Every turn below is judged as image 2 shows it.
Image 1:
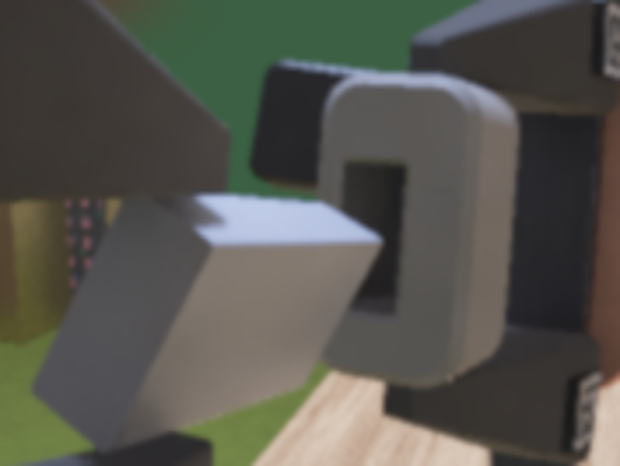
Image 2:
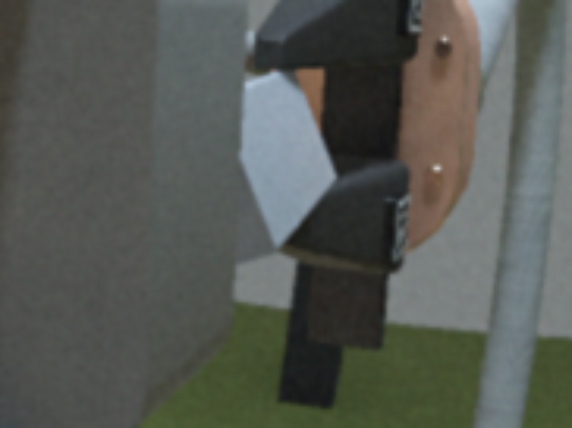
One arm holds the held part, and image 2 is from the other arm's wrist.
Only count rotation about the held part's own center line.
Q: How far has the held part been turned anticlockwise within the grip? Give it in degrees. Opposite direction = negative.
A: 24.5
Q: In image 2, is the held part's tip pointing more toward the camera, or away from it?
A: Toward
